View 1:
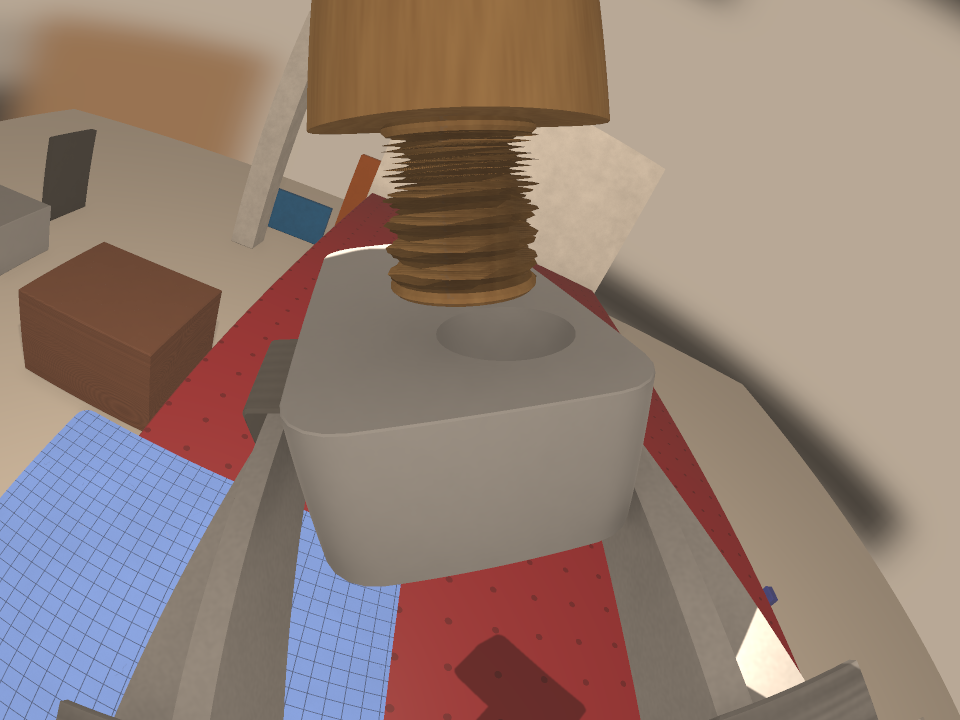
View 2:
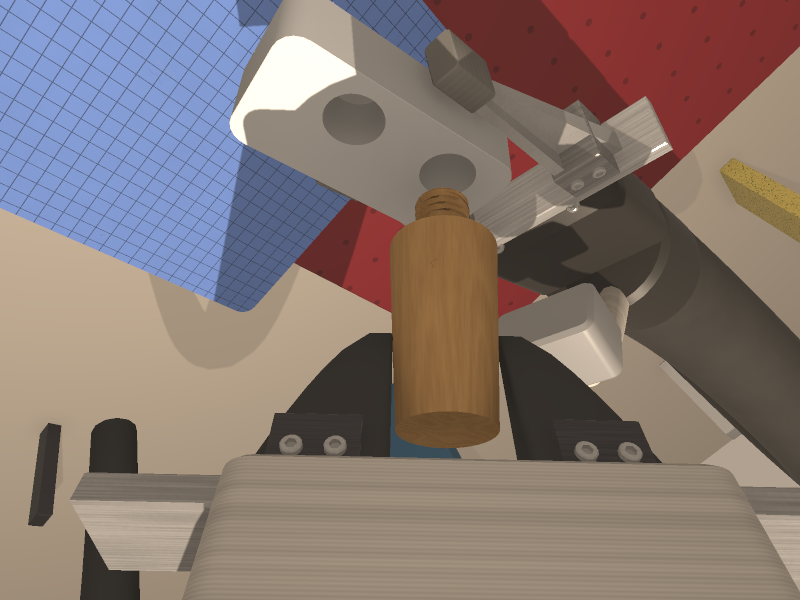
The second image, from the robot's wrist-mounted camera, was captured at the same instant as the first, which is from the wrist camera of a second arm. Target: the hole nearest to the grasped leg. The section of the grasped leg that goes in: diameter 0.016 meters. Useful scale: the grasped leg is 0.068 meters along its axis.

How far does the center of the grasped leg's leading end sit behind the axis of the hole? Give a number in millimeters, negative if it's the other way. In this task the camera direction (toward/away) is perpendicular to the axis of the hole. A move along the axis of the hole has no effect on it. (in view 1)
-3
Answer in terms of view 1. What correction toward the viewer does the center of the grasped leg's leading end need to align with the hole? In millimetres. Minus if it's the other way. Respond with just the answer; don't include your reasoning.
-3
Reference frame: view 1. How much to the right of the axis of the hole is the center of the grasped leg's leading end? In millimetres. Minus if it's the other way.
-5
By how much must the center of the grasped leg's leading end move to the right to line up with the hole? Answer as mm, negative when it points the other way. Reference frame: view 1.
5
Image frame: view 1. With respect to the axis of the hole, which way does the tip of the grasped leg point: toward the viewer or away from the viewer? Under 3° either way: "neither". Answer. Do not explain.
neither
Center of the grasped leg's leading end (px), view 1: x=463, y=285
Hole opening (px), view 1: x=505, y=330
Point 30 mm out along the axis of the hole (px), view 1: x=501, y=66
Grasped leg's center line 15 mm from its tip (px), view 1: x=458, y=142
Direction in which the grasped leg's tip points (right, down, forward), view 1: [0.02, 0.91, 0.42]
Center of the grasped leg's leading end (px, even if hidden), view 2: x=442, y=205
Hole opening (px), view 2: x=447, y=175
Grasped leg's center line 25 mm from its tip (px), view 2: x=443, y=274
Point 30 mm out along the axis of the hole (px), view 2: x=450, y=257
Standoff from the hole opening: 7 mm
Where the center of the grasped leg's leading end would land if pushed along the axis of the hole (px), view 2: x=441, y=188
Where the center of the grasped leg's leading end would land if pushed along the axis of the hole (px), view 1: x=466, y=342
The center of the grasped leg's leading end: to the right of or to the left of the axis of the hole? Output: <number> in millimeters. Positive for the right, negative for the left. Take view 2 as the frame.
-2
